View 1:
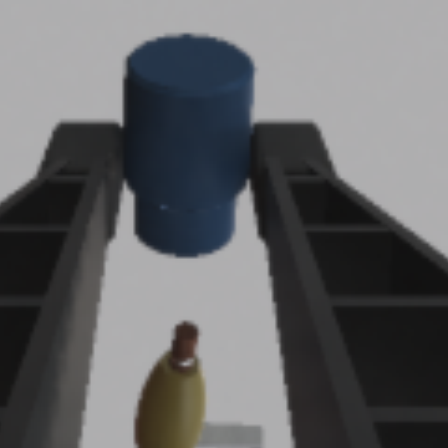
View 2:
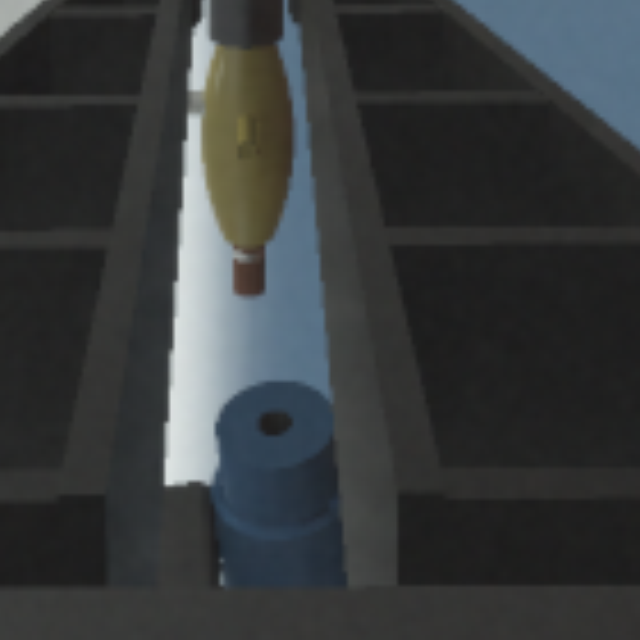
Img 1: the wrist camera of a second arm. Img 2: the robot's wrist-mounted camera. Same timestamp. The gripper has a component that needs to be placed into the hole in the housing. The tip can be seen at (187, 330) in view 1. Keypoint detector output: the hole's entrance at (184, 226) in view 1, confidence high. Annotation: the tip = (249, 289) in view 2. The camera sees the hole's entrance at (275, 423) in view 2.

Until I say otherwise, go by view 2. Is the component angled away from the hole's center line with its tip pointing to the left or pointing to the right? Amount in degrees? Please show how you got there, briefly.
Tip at (249, 289)
30 mm back along its center line: (246, 40)
If it were straight, that would be at (218, 57)
The difference has a component of 30.8 px to the right
At about 9.12 px/mm, that's 30.8 / 9.12 = 3.4 mm
Its tail end leans asin(3.4 / 30) = 7° that way, so its tip points to the left
Final answer: 7° left
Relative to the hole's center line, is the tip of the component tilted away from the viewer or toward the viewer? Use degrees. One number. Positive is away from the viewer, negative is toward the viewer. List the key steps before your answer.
Tip at (249, 289)
30 mm back along its center line: (246, 40)
If it were straight, that would be at (218, 57)
The difference has a component of 16.7 px away from the viewer
At about 4.46 px/mm, that's 16.7 / 4.46 = 3.7 mm
Its tail end leans asin(3.7 / 30) = 7° that way, so its tip points toward the viewer
Final answer: -7
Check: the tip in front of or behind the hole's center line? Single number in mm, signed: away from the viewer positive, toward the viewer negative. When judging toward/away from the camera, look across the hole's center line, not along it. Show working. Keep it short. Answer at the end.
View 2: tip at (249, 289), hole at (275, 423)
View 1: tip at (187, 330), hole at (184, 226)
Let g be the gap along the axis, d the offset away from view 2's camera, and s the offset to the right in view 2
s ≈ -0.9 mm
In view 2 it looks 14.1 mm out along the axis: 0.75 g + 0.66 d = 14.1
In view 1 it looks 14.9 mm out along the axis: 0.82 g - 0.57 d = 14.9
Solving: g = 18.4 mm, d = 0.4 mm
Final answer: 0.4
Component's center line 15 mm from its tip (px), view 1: (173, 400)
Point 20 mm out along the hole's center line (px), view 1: (180, 341)
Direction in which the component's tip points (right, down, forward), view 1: [0.14, -0.84, -0.52]
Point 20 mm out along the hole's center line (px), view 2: (255, 278)
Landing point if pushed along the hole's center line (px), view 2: (266, 421)
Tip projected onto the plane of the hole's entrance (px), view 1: (190, 225)
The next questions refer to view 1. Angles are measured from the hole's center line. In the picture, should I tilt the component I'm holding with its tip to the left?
Yes
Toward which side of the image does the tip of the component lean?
Right
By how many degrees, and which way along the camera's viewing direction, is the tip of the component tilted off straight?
7° toward the camera
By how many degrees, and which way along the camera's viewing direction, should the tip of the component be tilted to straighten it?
7° away from the camera
